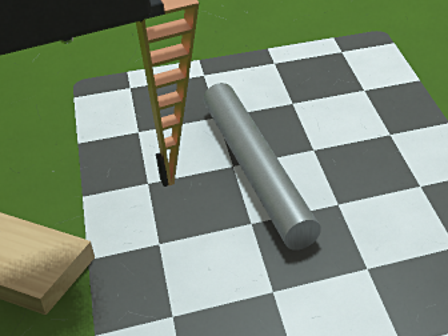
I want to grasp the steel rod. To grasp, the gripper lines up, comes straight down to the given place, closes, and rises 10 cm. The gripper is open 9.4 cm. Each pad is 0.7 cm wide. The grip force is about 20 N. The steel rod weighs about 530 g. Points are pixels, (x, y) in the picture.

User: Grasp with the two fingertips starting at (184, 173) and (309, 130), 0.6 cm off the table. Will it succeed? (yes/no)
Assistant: yes
